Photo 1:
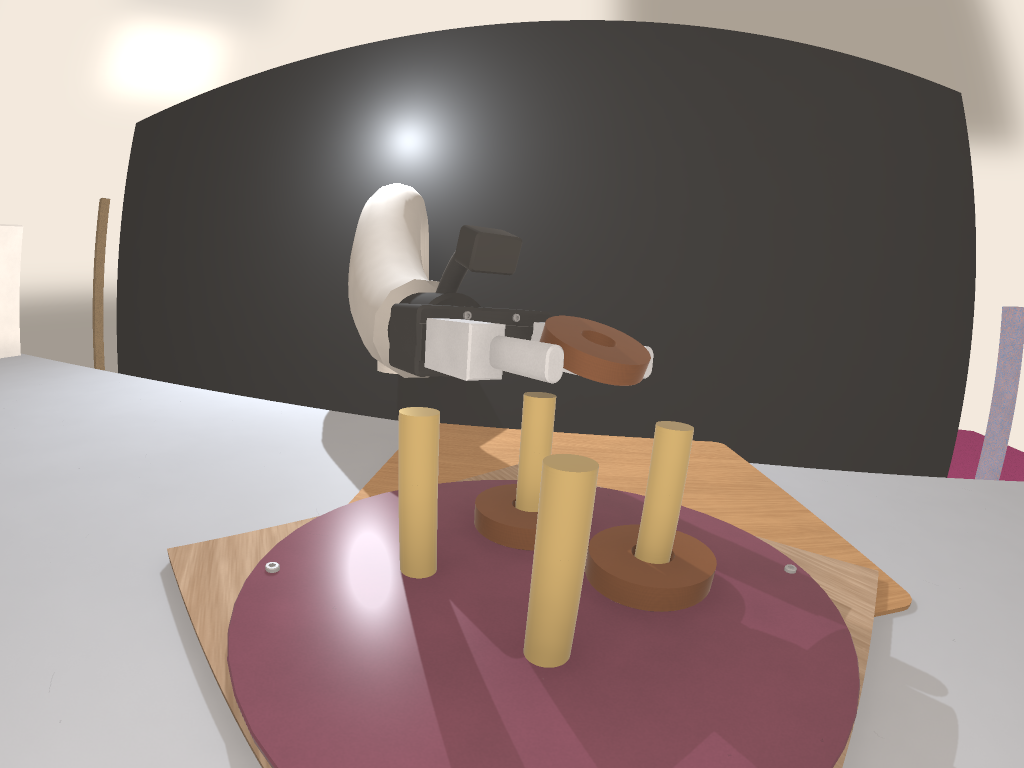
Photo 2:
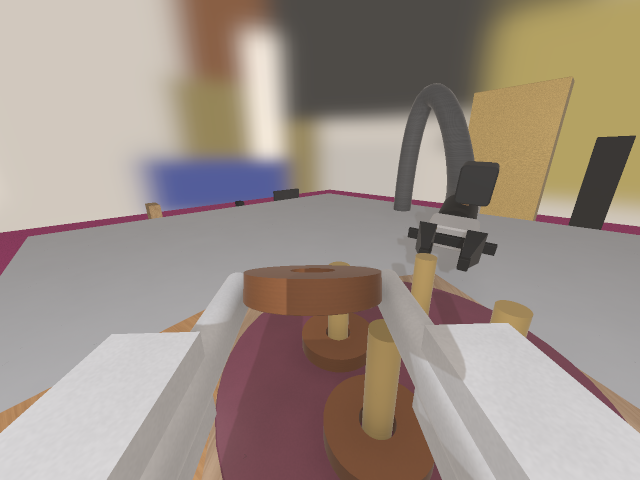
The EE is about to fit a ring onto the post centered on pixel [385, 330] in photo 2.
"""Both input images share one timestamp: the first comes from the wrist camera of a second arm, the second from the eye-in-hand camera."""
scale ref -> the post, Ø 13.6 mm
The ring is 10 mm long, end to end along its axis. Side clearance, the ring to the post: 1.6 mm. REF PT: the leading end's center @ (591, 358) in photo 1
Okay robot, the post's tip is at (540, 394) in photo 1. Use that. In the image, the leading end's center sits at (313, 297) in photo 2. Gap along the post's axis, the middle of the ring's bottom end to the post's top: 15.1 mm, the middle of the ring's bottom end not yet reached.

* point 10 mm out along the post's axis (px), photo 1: (541, 371)
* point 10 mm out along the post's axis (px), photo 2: (388, 307)
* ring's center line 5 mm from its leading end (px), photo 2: (312, 283)
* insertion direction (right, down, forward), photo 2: [0.01, 0.95, 0.32]
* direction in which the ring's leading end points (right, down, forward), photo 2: [0.01, 1.00, -0.03]
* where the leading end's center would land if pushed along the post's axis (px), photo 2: (313, 331)
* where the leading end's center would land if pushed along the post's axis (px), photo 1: (588, 391)
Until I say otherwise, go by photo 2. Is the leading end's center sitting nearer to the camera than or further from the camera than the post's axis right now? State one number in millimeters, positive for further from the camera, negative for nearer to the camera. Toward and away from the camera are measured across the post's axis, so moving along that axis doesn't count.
-4.5
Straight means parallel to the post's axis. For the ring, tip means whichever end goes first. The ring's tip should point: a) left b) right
a
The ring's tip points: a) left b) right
b
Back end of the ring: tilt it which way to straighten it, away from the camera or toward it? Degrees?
Toward the camera, 20°
